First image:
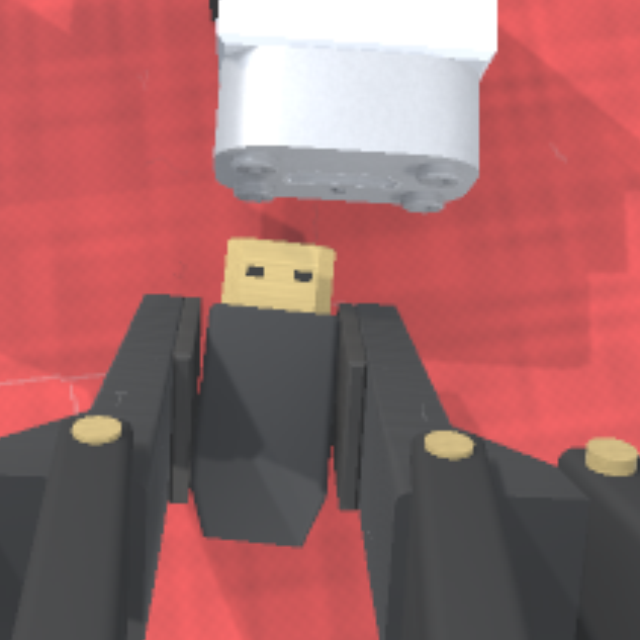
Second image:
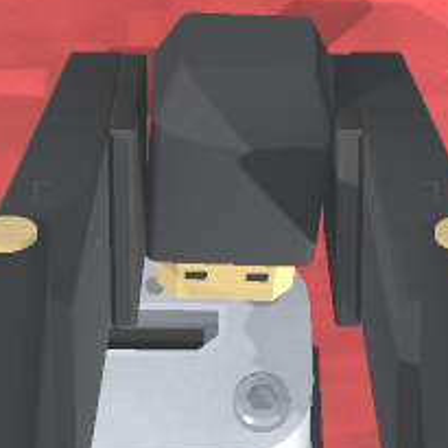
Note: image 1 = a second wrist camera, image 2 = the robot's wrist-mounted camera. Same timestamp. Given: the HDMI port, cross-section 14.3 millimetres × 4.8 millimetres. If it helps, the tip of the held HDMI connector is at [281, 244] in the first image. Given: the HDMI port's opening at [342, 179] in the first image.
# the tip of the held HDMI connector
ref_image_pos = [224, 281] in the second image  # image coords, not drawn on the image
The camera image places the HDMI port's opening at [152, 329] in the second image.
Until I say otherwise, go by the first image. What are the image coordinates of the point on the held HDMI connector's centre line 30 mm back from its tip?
[258, 483]
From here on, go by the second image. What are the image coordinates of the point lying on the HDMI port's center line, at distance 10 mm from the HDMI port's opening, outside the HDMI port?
[150, 276]
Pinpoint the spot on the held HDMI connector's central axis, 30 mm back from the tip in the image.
[242, 90]
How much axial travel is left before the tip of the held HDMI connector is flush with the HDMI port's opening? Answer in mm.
9.2 mm
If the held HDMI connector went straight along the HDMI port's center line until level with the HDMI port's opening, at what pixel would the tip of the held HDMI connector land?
[222, 329]
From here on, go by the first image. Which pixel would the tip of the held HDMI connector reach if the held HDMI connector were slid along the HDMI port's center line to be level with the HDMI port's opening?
[285, 176]
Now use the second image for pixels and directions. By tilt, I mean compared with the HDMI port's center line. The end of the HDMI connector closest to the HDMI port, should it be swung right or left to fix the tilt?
It should be swung right.
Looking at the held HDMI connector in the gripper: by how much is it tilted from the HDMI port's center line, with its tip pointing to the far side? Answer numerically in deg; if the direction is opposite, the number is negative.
-1
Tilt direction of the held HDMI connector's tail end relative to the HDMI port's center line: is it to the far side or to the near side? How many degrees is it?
Far side, 1°
